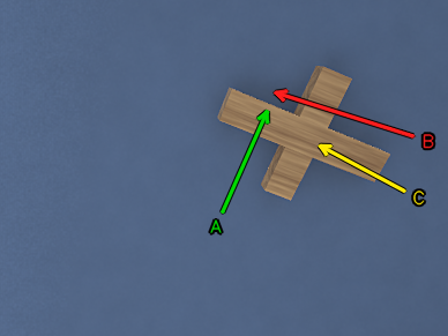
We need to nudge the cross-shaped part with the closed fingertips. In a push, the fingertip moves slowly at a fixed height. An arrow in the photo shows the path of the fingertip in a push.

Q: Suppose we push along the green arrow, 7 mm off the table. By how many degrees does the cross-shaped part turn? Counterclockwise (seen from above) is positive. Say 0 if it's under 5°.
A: -18
